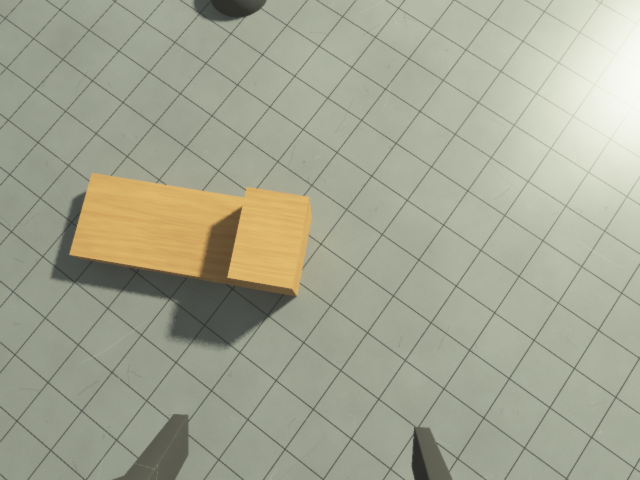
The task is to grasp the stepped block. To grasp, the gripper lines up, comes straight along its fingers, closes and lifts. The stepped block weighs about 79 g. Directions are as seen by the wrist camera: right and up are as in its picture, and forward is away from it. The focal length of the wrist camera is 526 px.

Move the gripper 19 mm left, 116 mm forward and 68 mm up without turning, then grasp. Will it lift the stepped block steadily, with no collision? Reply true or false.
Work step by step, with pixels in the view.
Open fingertips: [206, 230] and [338, 236]
Their height above the table: 22 mm
Way in: clear.
The fingers overlap it by 19 mm from their tips.
Width at the pads: 34 mm
Once gripped, the pads press on it head-on.
Weight: about 79 g
Center of mass: [213, 236]
The pads can hold that.
Answer: true

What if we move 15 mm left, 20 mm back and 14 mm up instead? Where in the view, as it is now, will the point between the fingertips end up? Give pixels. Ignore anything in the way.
[242, 419]

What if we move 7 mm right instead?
[320, 441]

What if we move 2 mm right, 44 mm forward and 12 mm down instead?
[310, 428]

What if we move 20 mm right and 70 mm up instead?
[361, 222]

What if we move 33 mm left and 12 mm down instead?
[197, 479]

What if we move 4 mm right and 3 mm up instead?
[311, 430]
